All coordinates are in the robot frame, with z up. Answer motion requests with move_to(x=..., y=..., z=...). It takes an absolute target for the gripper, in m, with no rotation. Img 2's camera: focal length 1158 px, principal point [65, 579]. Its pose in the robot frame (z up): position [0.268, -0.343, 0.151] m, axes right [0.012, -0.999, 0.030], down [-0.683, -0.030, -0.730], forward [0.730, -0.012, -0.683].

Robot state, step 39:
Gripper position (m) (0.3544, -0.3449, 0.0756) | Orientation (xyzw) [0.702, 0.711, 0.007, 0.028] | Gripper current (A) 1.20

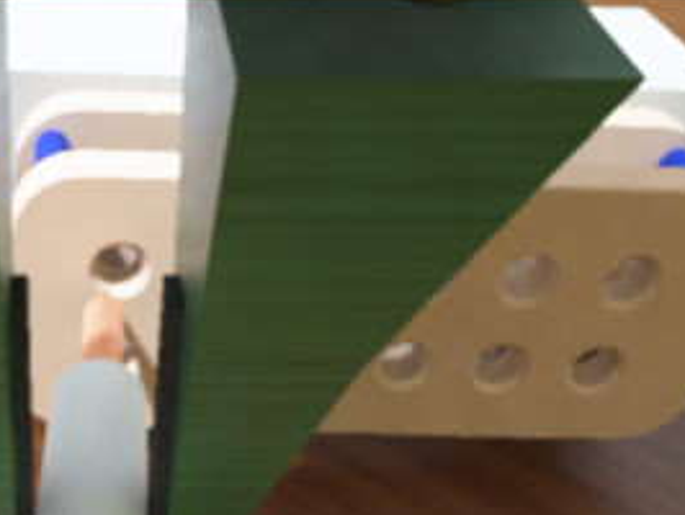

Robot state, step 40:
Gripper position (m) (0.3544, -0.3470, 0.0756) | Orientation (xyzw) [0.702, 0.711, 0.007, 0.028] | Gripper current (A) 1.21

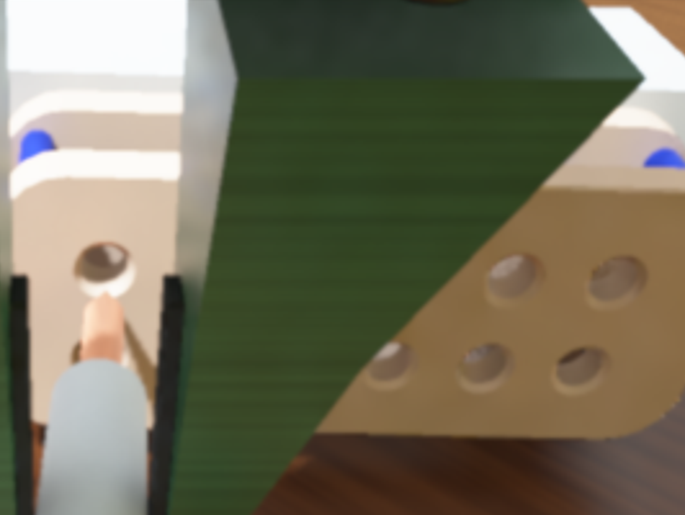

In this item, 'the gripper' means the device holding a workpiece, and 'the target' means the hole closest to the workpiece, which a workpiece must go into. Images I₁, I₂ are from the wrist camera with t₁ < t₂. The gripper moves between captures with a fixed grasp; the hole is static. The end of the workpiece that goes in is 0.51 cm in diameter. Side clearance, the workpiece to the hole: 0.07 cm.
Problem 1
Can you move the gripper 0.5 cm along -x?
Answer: move_to(x=0.3494, y=-0.3470, z=0.0756)
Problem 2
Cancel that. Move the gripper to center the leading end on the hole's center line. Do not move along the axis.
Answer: move_to(x=0.3544, y=-0.3467, z=0.0782)
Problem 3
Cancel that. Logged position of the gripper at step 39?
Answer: (0.3544, -0.3449, 0.0756)
